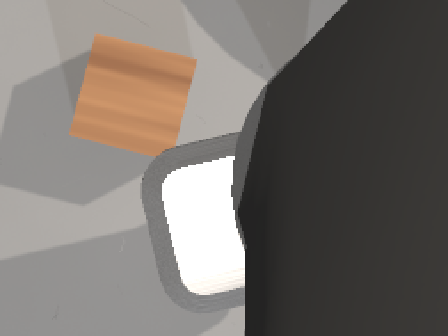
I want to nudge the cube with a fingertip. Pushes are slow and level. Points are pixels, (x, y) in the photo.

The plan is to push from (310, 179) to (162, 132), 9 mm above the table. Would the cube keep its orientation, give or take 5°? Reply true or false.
false

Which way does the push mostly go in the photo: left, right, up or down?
left
